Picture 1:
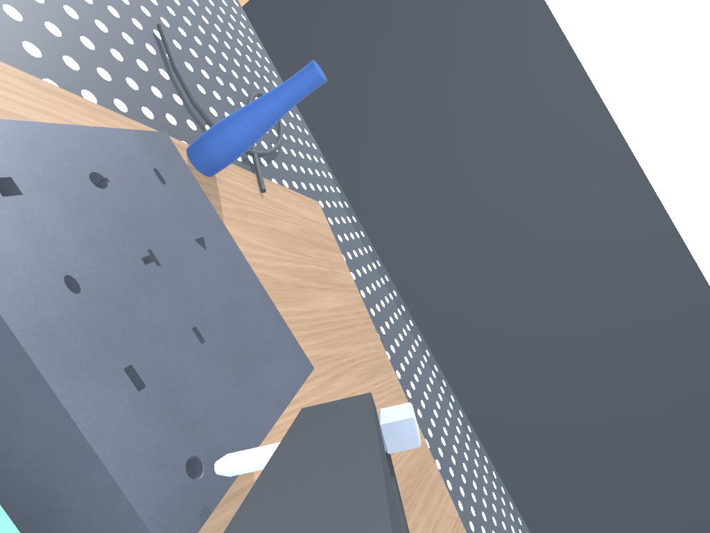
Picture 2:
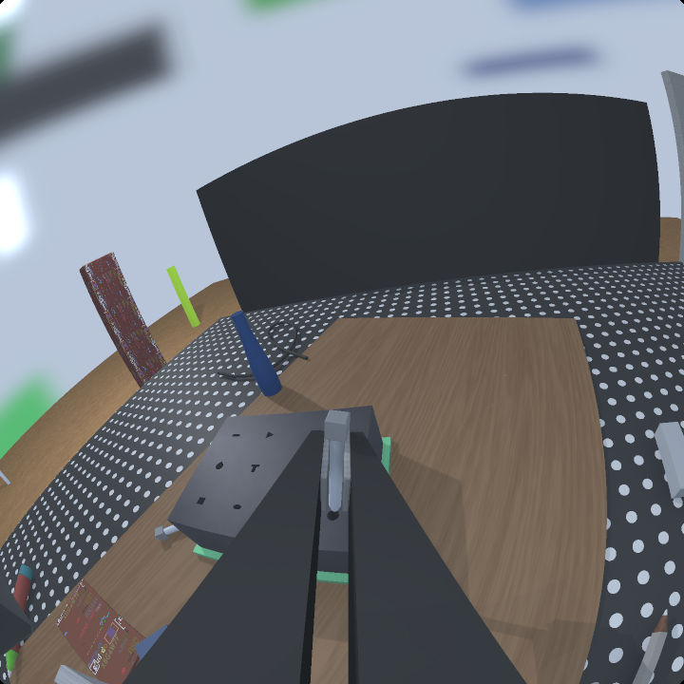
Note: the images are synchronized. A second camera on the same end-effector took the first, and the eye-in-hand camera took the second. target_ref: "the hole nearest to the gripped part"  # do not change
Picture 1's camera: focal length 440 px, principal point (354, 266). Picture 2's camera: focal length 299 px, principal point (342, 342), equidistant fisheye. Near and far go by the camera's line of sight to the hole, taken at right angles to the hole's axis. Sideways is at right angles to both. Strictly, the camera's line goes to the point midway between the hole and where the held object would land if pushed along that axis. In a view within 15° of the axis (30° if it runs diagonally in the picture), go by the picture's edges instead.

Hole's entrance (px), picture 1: (195, 467)
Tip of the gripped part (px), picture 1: (217, 467)
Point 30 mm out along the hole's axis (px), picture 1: (283, 428)
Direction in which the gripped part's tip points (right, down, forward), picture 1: [-0.96, 0.25, 0.09]
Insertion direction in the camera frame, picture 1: [-0.82, 0.46, 0.32]
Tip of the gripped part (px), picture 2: (334, 508)
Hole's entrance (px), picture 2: (333, 515)
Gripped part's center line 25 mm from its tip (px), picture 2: (336, 471)
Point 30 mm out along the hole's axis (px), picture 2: (311, 481)
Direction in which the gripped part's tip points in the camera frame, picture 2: [-0.03, 0.94, 0.33]
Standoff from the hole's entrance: 6 mm
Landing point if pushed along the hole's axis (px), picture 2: (338, 514)
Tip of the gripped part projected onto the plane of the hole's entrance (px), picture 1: (201, 474)
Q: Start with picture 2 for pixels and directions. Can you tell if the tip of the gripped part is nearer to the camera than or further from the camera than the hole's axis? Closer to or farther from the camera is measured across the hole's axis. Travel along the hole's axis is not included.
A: Nearer
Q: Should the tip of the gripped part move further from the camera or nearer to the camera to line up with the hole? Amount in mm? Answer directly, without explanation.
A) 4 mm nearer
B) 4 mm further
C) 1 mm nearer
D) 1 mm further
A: D
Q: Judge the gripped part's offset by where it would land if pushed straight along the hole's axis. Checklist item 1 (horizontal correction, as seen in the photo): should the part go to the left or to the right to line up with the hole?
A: Left
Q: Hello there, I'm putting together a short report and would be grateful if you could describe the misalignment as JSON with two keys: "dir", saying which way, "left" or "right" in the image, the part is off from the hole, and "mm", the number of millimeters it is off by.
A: {"dir": "right", "mm": 2}
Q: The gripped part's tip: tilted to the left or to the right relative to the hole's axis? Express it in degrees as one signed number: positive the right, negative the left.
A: -20
